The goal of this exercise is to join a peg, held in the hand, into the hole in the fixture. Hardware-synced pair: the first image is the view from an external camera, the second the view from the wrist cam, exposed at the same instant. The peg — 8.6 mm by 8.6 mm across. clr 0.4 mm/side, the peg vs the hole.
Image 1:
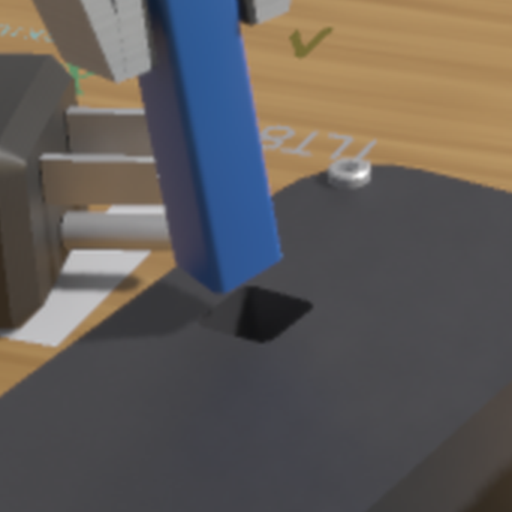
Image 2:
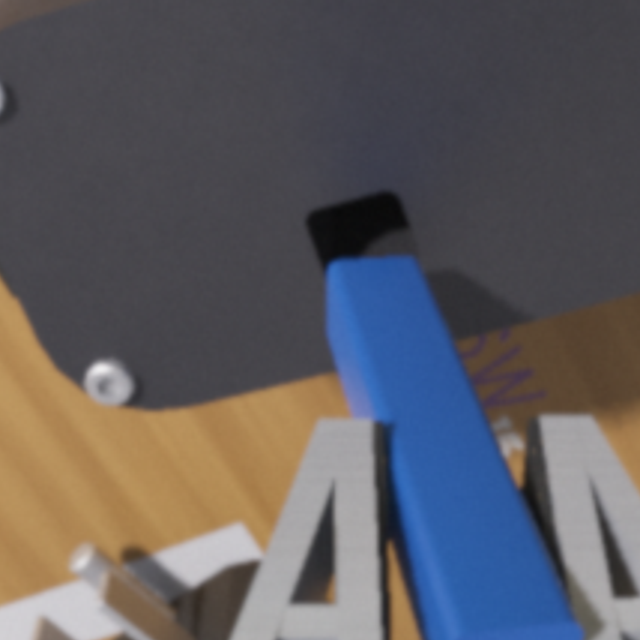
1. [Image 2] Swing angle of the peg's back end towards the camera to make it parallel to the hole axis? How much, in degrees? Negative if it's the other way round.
-7
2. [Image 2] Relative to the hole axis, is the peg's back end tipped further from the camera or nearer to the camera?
nearer
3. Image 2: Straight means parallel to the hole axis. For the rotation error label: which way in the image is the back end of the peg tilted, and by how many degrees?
Right, 9°
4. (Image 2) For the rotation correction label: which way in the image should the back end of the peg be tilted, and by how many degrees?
Left, 9°
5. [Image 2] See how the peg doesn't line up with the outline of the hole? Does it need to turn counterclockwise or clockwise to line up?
counterclockwise
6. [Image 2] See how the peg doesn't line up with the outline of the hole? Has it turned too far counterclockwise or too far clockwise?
clockwise
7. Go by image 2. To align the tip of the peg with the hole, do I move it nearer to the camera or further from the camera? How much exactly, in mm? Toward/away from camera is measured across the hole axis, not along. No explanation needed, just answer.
2.8 mm nearer
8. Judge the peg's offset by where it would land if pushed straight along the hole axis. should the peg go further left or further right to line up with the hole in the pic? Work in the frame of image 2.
further left
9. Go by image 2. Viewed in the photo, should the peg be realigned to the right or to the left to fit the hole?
Left
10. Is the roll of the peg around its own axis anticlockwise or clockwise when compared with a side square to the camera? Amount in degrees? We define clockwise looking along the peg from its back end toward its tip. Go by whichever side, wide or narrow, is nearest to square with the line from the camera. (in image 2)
19° clockwise
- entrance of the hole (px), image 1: (255, 313)
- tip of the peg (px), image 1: (227, 258)
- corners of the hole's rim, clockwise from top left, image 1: (192, 324), (245, 283), (319, 303), (266, 345)
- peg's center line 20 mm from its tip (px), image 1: (199, 108)
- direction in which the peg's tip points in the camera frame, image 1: [0.05, 0.80, 0.59]
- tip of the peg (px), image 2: (373, 300)
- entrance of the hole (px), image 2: (363, 241)
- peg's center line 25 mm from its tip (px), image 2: (424, 437)
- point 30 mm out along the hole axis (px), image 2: (359, 433)
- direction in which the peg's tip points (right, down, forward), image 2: [-0.13, -0.27, 0.95]
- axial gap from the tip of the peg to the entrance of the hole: 5.9 mm
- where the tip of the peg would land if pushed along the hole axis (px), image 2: (374, 266)
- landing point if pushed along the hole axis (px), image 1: (232, 307)
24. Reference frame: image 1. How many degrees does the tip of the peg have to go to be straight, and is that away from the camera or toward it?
11°, toward the camera
